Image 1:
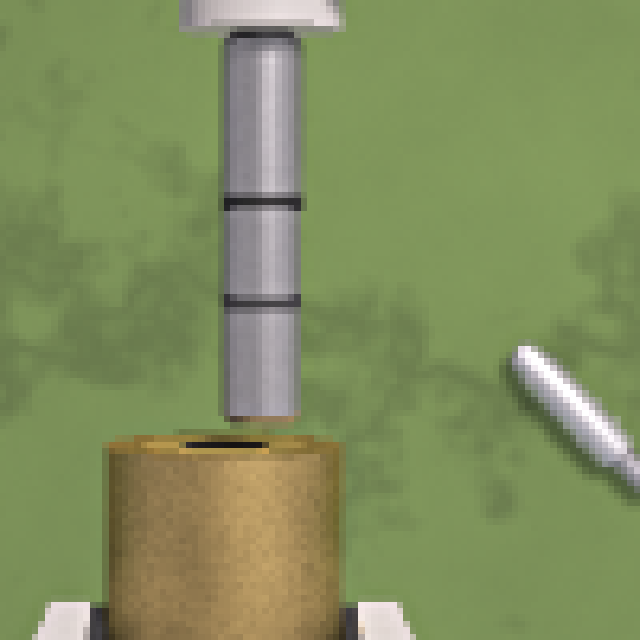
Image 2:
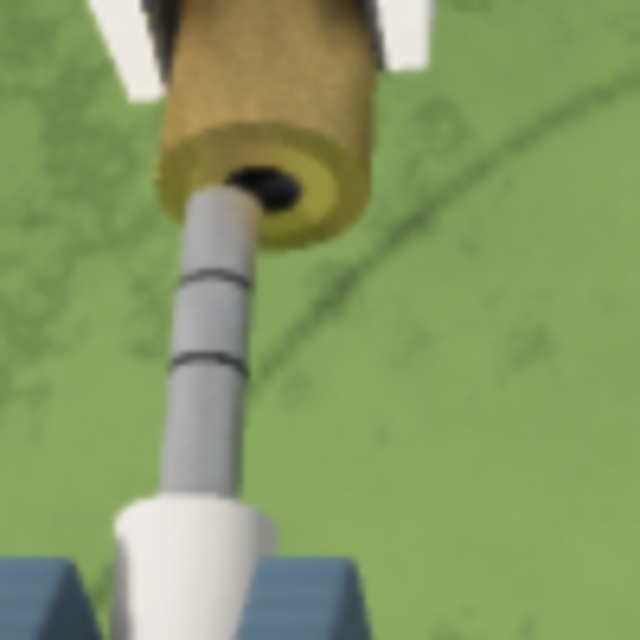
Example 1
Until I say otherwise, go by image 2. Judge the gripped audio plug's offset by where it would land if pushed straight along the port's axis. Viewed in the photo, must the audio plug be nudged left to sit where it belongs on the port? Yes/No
No
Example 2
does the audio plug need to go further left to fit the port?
no
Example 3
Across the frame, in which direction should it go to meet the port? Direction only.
right
